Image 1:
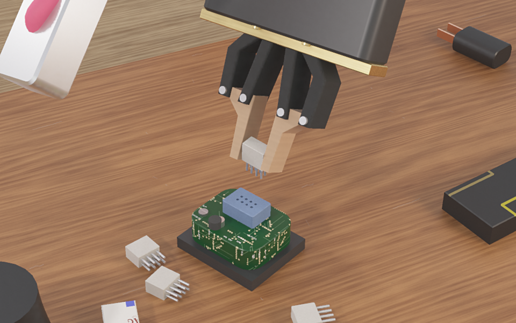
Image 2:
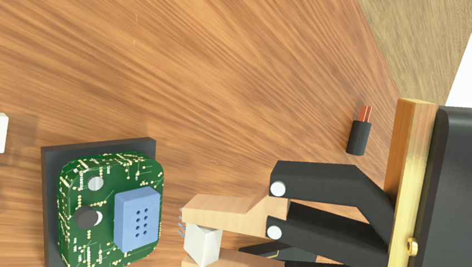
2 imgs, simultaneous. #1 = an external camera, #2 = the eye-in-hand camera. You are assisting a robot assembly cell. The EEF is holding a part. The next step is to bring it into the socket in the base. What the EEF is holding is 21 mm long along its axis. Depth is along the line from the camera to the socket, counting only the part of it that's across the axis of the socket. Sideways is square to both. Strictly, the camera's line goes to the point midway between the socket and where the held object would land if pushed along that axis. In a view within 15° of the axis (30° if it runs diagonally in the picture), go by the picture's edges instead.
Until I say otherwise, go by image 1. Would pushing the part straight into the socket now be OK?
Not yet. Swing the part's back end 5° further from the camera, pivoting on its leading end. Move the part 5 mm to the left and 12 mm nearer to the camera. Then push it straight in.
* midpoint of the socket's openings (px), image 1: (246, 201)
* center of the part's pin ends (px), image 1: (255, 172)
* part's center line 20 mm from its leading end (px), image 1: (257, 146)
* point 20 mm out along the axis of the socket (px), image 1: (246, 173)
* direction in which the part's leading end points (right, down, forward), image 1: [-0.04, 0.74, 0.67]
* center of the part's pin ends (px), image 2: (183, 218)
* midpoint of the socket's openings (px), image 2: (142, 222)
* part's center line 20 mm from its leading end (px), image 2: (211, 246)
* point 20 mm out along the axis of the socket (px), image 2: (168, 246)
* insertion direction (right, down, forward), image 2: [-0.70, -0.24, 0.67]
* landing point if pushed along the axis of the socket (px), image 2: (168, 207)
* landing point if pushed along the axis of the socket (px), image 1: (255, 188)
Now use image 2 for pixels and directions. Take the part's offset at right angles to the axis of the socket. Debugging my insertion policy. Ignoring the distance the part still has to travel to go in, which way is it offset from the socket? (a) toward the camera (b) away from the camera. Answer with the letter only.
b
